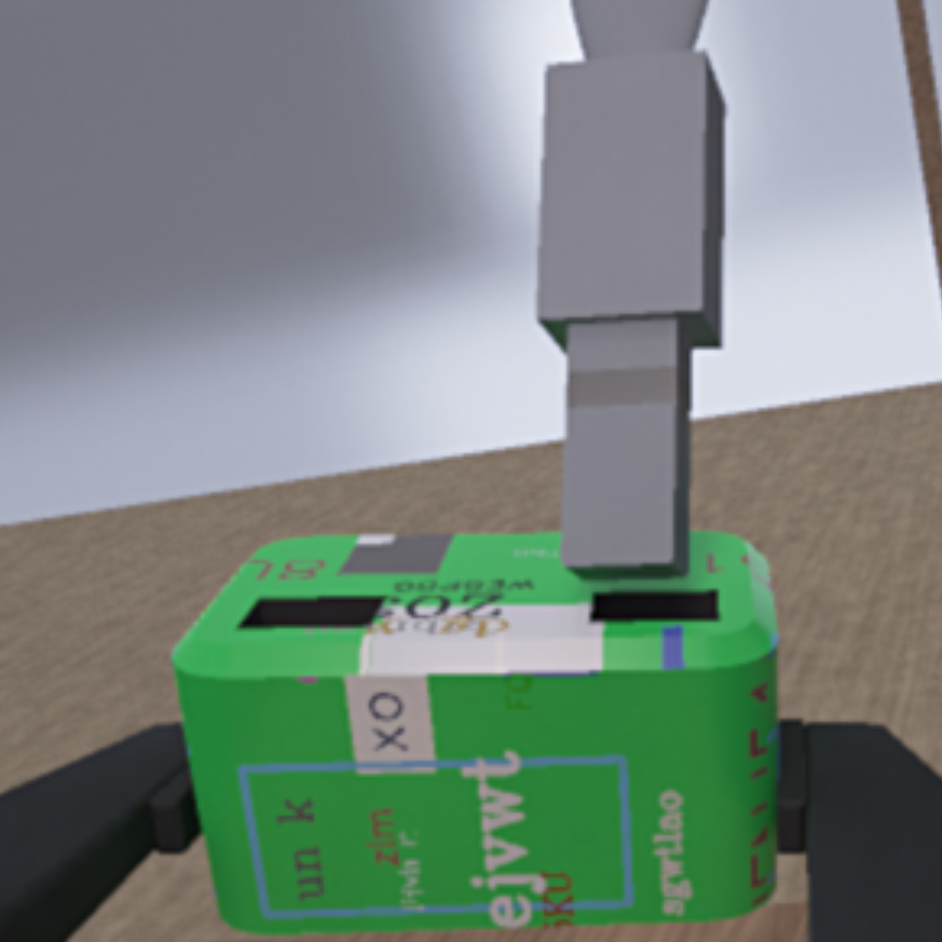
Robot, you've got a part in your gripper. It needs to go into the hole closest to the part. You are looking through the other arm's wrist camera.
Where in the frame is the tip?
[625, 572]
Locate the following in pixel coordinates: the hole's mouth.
[655, 605]
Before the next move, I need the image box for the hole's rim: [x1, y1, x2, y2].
[587, 589, 719, 623]
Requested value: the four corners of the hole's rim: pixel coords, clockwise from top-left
[593, 591], [718, 589], [719, 620], [587, 623]
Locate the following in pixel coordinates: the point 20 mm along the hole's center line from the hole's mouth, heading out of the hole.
[646, 335]
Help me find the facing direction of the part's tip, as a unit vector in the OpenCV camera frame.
[0.00, 0.99, -0.17]
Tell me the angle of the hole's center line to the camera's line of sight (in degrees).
68°
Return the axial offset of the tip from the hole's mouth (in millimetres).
2.7 mm
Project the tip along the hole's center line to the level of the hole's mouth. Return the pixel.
[626, 606]
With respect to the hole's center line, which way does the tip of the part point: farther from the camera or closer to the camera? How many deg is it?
Closer, 33°
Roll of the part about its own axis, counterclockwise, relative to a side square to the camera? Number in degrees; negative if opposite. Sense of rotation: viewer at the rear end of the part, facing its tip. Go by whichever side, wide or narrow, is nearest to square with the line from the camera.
-16
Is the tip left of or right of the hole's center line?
Left
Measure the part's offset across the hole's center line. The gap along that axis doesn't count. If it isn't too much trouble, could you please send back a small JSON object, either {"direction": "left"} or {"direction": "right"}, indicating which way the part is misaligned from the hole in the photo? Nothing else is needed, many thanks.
{"direction": "left"}
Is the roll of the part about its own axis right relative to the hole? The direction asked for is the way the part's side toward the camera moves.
No
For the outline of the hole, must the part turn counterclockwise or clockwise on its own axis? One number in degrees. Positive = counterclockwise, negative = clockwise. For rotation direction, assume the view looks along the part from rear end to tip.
13
